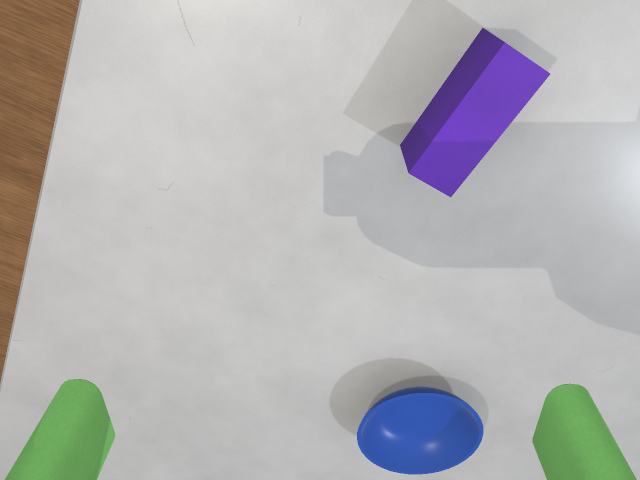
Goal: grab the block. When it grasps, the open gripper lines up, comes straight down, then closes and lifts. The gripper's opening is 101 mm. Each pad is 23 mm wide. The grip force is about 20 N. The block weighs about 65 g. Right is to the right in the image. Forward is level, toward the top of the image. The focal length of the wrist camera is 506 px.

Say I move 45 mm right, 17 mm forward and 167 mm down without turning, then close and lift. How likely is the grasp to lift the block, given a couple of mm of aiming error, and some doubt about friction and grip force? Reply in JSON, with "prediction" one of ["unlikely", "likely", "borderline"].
{"prediction": "likely"}

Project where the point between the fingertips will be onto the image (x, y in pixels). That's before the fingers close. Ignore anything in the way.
(418, 119)

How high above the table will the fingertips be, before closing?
25 mm

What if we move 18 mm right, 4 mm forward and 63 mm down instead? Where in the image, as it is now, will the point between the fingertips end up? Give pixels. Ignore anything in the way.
(379, 254)

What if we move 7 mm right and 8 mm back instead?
(351, 435)

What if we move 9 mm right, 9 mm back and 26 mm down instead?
(354, 359)

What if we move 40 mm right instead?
(491, 416)

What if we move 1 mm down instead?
(321, 410)

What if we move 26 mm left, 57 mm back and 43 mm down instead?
(251, 422)

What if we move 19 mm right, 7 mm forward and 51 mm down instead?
(384, 266)
